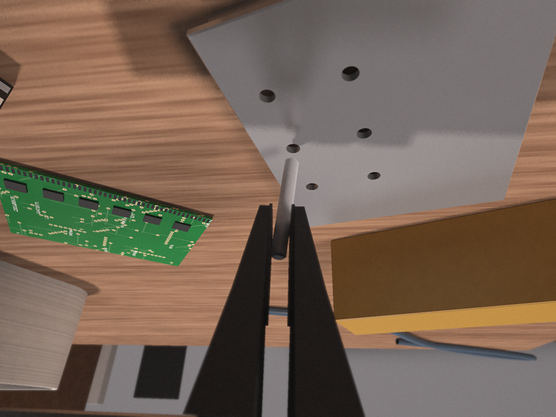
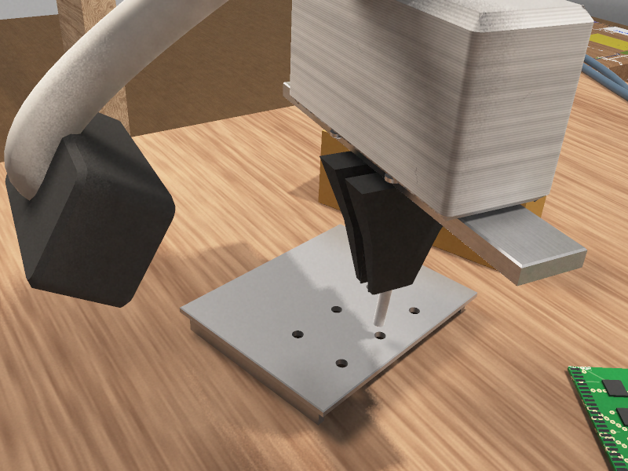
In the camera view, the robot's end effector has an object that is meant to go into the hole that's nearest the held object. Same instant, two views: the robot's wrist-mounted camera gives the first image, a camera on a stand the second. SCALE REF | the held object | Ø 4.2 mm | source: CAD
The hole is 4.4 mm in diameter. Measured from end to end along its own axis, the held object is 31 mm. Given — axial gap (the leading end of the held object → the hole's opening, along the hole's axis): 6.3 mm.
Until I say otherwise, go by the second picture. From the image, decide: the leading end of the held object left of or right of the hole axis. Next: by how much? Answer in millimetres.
left, 1 mm
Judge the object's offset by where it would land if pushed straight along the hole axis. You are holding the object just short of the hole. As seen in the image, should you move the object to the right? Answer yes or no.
Yes
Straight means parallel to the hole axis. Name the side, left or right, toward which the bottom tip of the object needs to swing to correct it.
right
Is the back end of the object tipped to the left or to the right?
right
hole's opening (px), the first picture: (293, 148)
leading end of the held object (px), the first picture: (291, 160)
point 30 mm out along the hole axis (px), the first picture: (291, 234)
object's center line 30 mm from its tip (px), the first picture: (278, 253)
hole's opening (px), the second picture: (380, 335)
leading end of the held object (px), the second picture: (378, 324)
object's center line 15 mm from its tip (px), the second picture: (385, 293)
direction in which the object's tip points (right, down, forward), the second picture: [-0.11, 0.81, 0.58]
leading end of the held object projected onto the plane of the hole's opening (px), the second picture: (376, 337)
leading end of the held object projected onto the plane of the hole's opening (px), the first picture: (292, 144)
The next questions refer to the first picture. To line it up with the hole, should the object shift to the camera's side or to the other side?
the other side
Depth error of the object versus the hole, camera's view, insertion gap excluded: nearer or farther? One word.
nearer
